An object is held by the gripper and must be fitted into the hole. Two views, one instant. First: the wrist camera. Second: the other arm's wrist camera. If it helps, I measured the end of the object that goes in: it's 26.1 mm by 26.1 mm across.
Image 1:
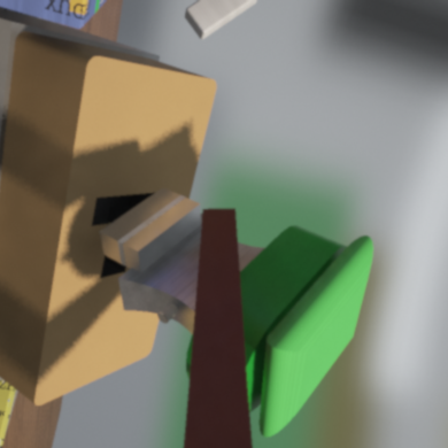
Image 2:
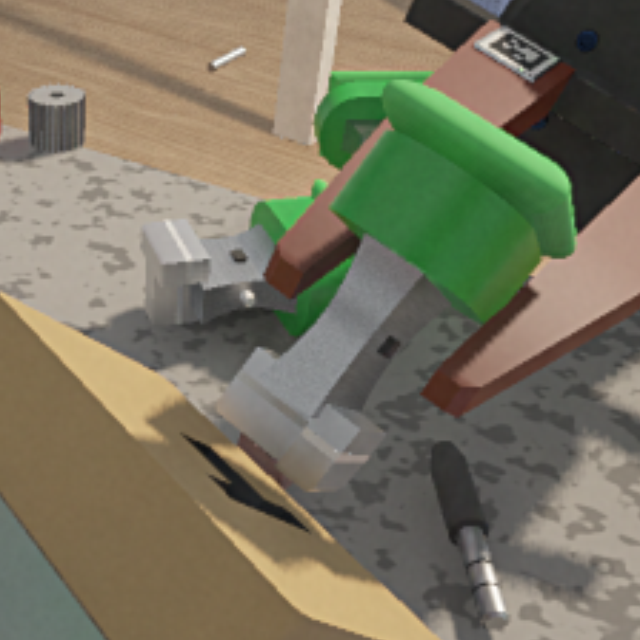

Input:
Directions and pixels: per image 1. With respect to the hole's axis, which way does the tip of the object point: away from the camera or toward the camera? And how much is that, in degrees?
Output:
0°
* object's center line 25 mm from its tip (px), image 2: [355, 343]
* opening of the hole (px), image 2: [233, 477]
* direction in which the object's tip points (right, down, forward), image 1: [-0.81, -0.41, 0.41]

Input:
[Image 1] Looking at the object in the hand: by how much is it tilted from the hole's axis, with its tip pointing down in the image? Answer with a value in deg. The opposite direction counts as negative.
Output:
1
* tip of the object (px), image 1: [135, 243]
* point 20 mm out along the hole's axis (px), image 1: [170, 262]
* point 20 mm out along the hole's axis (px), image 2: [297, 393]
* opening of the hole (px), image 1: [120, 236]
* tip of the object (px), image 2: [271, 450]
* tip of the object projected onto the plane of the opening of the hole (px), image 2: [245, 484]

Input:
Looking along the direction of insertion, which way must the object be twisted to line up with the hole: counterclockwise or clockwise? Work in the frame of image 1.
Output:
clockwise

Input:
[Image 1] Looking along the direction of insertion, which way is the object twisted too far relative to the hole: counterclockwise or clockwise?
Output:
counterclockwise
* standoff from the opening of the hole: 8 mm

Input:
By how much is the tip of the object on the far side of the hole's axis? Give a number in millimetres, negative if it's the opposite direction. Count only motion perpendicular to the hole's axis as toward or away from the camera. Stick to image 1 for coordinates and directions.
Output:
-3

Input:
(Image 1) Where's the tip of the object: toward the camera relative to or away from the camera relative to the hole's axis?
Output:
toward
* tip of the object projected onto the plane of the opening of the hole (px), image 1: [115, 233]
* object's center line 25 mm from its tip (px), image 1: [202, 277]

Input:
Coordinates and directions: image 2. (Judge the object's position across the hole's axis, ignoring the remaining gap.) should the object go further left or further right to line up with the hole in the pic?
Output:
further left

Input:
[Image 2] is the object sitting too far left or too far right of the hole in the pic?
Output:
too far right
